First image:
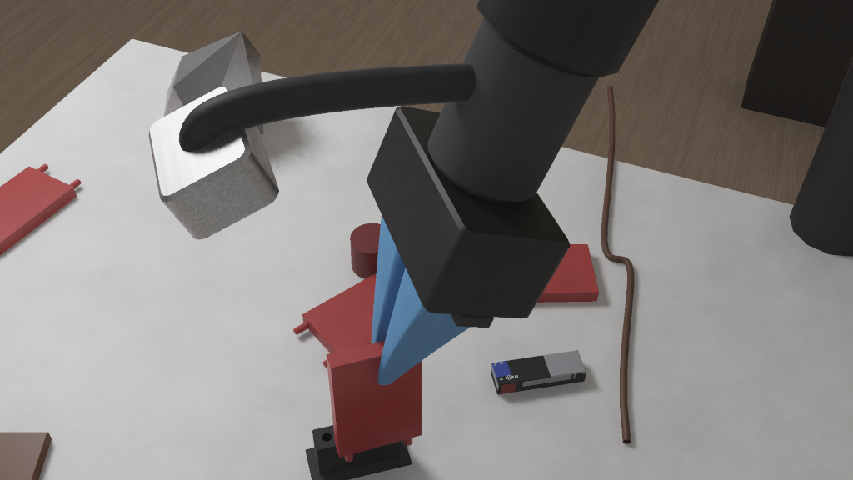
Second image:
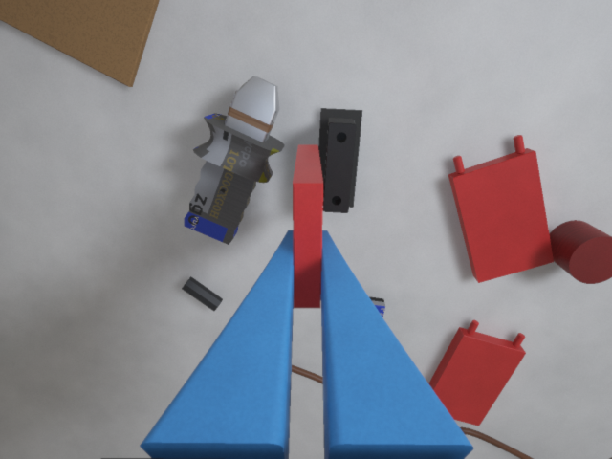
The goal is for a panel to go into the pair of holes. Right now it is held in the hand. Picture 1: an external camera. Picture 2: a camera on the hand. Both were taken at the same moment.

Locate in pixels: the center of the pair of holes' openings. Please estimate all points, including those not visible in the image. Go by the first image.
(356, 430)
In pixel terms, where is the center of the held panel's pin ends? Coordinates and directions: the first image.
(378, 450)
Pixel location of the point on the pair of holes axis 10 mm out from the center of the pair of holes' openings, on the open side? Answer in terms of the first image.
(356, 419)
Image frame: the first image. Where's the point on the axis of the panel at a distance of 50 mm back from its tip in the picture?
(376, 389)
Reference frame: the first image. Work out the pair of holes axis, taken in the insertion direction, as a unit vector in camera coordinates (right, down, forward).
[-0.03, 0.71, 0.70]
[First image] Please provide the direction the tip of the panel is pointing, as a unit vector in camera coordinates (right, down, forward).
[-0.01, 0.74, 0.67]
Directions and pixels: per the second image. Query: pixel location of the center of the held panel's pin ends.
(307, 184)
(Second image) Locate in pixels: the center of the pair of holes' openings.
(338, 170)
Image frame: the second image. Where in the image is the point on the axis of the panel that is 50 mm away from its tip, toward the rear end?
(307, 219)
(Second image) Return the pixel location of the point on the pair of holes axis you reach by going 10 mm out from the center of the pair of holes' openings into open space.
(339, 174)
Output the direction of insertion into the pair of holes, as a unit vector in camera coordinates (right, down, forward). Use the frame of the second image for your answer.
[0.06, -0.37, 0.93]
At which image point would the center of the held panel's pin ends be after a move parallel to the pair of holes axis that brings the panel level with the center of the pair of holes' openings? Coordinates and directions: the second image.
(307, 184)
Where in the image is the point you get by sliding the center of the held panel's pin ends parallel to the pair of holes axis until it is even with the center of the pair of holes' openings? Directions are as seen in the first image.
(378, 450)
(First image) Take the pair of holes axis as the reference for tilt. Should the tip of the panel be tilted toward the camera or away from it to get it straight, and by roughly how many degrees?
Away from the camera, 2.9°
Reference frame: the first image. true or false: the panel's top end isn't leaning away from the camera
false
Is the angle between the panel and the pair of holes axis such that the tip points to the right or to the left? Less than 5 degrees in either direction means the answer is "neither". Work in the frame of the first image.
neither
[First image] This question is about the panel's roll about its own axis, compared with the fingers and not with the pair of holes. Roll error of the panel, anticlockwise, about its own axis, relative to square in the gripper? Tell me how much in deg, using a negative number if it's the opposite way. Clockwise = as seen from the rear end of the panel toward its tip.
0.0
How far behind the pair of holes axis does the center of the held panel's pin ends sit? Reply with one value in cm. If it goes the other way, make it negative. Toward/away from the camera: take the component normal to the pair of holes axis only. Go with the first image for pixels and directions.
-1.31
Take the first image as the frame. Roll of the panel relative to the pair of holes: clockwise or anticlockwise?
Anticlockwise
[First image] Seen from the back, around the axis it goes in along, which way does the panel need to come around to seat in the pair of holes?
Clockwise
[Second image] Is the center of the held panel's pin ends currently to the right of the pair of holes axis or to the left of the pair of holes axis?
Left
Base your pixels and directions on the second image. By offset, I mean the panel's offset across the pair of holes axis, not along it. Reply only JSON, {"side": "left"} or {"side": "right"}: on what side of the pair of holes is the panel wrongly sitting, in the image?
{"side": "left"}
